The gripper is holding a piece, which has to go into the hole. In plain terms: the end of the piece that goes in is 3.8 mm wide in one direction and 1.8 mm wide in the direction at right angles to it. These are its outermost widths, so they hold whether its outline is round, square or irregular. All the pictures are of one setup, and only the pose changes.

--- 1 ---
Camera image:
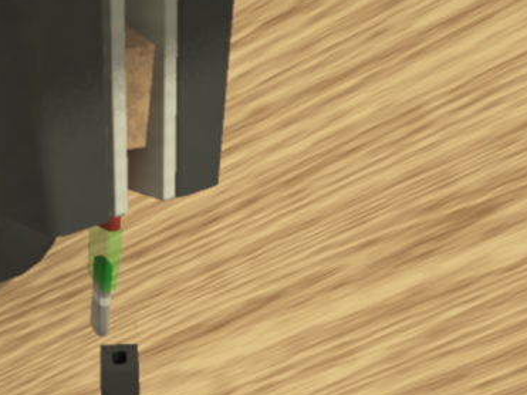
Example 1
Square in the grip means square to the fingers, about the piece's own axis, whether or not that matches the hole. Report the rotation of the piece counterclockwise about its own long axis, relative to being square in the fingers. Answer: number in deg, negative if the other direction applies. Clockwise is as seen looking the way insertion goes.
-15
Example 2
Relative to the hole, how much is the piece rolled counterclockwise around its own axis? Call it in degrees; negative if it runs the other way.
25
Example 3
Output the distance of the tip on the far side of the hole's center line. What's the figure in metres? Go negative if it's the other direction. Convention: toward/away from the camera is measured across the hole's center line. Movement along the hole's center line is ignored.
0.002
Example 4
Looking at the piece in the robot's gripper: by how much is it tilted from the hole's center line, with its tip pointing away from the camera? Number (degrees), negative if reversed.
11
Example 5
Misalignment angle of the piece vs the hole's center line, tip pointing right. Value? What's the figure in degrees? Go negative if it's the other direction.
-5
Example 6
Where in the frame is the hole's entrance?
(119, 357)

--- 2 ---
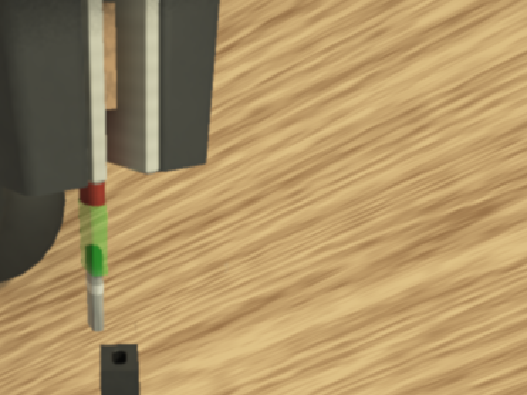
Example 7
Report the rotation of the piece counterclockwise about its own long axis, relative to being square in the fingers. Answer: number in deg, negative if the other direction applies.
-16
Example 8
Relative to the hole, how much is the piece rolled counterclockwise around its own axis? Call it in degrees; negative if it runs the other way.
18
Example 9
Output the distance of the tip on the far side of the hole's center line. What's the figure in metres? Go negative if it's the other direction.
0.000
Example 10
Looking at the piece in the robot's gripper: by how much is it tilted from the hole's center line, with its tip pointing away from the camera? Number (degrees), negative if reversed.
-4
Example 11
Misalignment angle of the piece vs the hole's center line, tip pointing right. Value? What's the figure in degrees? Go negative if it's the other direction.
0
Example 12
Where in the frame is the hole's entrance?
(119, 357)

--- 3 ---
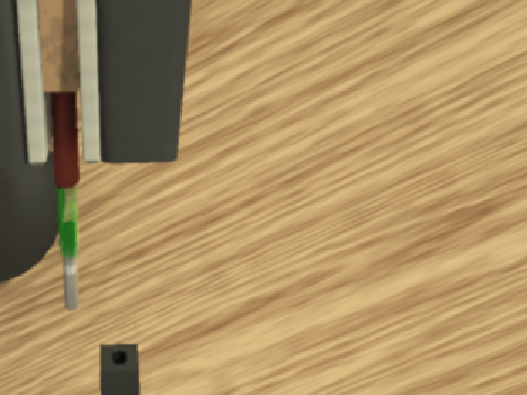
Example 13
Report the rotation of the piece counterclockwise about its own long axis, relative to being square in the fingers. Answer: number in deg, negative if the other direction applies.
0
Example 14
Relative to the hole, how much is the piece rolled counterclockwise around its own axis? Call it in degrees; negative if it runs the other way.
0
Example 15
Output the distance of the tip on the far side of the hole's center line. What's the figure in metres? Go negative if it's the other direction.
-0.001
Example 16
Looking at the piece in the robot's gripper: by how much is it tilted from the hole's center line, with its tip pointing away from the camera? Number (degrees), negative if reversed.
6
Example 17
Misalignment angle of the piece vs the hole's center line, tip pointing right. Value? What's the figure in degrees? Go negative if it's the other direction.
-1
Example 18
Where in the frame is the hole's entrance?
(119, 357)

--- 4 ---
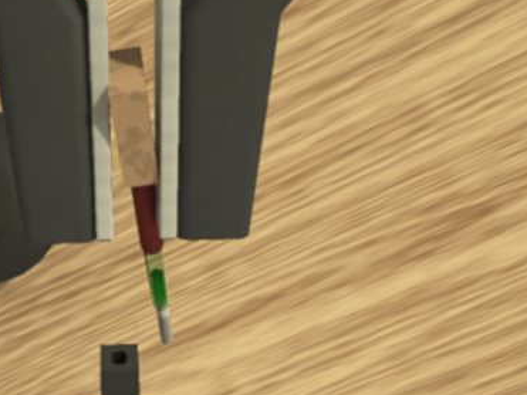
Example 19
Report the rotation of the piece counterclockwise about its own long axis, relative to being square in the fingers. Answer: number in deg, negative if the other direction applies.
1
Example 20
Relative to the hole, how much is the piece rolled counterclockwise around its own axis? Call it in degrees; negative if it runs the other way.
0
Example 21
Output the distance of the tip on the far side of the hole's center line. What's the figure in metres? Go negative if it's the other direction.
0.004
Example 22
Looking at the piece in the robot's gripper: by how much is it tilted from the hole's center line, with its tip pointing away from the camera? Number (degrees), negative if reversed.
18
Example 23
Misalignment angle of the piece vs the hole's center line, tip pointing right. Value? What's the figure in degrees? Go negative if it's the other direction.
7
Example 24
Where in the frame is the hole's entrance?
(119, 357)

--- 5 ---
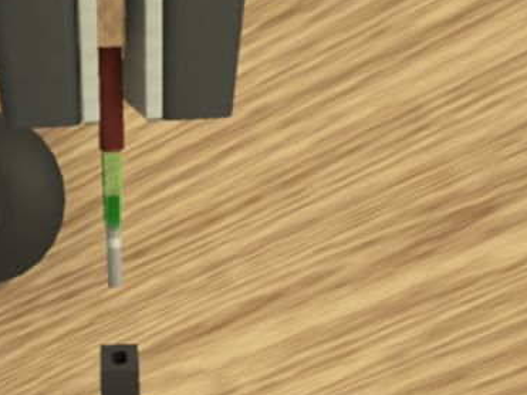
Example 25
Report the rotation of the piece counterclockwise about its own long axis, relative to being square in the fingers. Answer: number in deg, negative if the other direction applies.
-11
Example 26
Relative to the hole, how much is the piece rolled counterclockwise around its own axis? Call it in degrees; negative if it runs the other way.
-2
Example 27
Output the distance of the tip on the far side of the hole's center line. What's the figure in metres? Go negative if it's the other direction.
-0.002
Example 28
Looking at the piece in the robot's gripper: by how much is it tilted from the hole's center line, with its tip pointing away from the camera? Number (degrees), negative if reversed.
-3
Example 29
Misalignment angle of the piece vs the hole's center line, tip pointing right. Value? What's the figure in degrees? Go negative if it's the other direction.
0
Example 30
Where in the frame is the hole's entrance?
(119, 357)

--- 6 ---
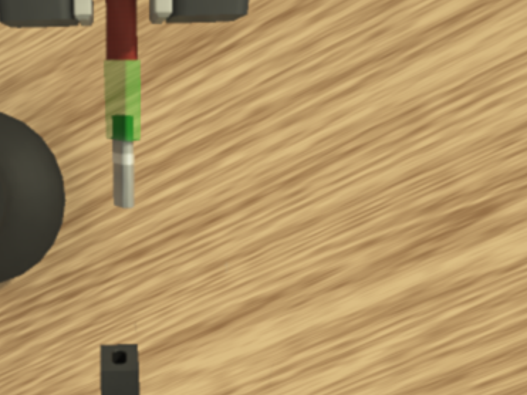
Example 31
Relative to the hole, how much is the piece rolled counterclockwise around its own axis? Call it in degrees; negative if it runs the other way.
29
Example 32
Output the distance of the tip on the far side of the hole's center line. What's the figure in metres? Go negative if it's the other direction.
0.001
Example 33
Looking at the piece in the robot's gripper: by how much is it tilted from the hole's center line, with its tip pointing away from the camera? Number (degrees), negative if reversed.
-9
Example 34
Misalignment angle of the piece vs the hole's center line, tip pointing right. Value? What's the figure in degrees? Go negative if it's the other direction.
0
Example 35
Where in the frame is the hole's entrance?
(119, 357)

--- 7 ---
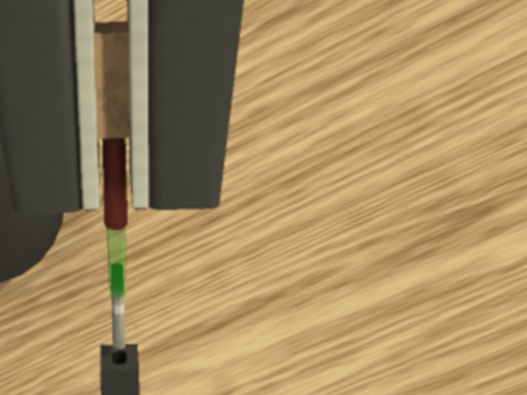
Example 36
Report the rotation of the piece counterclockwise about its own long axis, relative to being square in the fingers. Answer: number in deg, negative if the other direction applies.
0
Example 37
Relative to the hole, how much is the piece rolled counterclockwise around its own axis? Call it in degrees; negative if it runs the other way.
0
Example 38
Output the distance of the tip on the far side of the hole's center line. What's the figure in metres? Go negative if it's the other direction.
0.000
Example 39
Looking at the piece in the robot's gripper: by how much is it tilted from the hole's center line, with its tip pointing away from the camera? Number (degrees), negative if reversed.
0
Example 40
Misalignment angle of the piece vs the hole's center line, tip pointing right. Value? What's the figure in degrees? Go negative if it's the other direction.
0
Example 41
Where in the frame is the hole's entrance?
(119, 357)

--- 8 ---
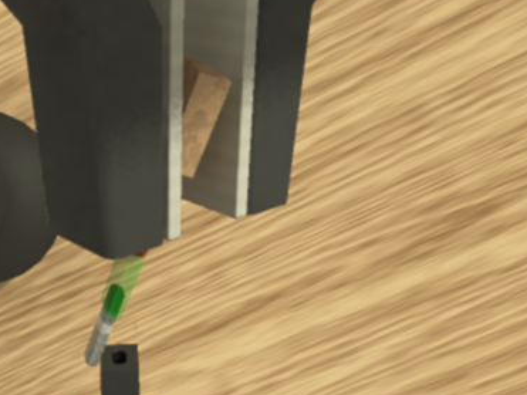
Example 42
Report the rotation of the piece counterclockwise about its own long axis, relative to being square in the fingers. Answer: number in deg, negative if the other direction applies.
-31
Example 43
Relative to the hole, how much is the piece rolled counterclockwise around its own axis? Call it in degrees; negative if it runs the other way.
8
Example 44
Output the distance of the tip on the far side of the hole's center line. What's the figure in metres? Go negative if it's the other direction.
-0.001
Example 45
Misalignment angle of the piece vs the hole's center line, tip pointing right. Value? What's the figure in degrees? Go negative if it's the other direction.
-21
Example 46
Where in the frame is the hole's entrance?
(119, 357)
